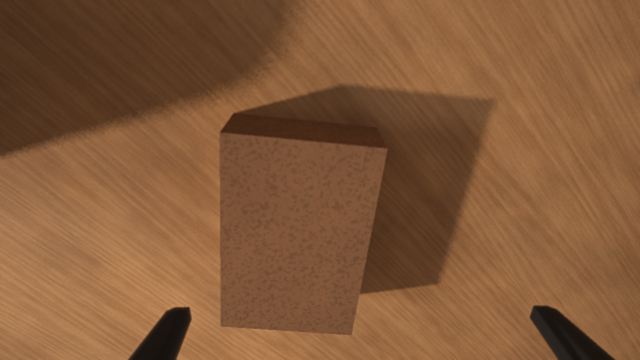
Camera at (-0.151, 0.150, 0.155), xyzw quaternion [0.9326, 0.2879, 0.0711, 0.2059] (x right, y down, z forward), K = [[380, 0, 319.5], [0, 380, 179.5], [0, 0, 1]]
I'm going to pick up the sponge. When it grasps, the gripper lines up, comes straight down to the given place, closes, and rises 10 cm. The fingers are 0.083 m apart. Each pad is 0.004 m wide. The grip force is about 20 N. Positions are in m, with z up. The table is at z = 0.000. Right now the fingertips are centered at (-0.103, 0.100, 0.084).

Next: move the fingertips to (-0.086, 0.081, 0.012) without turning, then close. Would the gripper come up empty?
Yes

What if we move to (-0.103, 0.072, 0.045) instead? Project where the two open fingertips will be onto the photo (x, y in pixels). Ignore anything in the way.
(188, 279) and (417, 278)

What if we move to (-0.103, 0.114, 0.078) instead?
(226, 253) and (561, 252)
